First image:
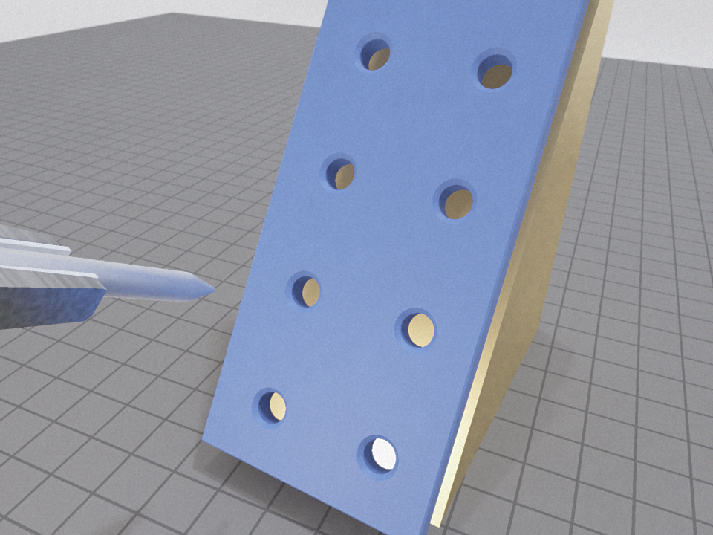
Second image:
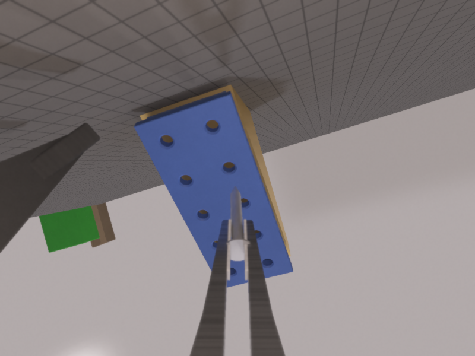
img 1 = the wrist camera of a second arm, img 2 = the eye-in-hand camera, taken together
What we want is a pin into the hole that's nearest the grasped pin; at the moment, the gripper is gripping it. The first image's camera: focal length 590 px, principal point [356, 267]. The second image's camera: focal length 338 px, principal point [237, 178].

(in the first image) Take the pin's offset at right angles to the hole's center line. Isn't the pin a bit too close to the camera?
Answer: No
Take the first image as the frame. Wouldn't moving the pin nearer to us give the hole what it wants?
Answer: Yes
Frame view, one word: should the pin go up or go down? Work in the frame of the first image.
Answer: up
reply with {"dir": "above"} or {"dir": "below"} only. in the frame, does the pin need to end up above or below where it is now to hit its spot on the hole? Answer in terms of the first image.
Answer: {"dir": "above"}
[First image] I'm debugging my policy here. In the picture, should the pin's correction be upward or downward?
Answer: Upward
